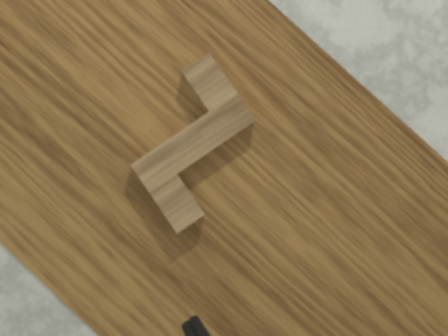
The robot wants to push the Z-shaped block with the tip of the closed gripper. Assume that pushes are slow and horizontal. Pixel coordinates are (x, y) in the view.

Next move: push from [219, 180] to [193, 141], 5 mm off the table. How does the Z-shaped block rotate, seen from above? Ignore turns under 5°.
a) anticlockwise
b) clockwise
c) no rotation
c
